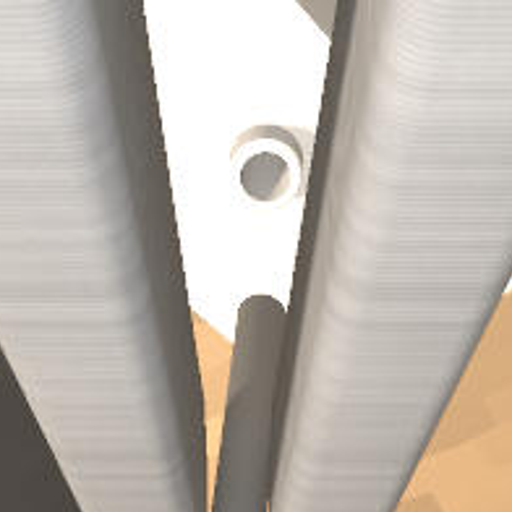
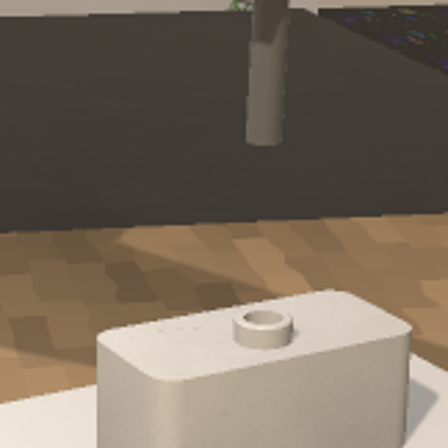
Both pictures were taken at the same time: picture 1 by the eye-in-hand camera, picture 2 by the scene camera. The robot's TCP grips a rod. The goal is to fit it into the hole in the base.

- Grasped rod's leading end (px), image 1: (261, 315)
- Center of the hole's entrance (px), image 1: (265, 177)
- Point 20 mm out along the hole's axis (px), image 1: (263, 251)
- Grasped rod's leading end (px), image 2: (263, 140)
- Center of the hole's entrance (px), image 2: (263, 317)
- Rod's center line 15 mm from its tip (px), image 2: (267, 66)
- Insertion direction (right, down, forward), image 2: [-0.05, 0.96, 0.29]
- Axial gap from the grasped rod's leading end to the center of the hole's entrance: 37 mm
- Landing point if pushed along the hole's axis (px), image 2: (258, 316)
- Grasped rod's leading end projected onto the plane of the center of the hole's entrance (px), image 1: (266, 170)
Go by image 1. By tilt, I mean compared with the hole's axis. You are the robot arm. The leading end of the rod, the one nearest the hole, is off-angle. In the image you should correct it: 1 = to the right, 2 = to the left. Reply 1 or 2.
2
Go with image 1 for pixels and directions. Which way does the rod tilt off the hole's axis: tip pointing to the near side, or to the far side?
Near side
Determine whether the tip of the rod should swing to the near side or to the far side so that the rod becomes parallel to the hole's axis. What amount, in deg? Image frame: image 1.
2° to the far side
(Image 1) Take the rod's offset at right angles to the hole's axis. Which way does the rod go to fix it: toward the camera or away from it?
Away from the camera, 1 mm.
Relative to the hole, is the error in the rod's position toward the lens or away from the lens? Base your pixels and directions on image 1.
Toward the lens
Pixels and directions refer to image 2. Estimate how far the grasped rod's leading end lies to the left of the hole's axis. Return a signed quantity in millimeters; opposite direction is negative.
+1
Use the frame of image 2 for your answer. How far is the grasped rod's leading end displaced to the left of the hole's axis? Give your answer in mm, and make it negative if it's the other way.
+1
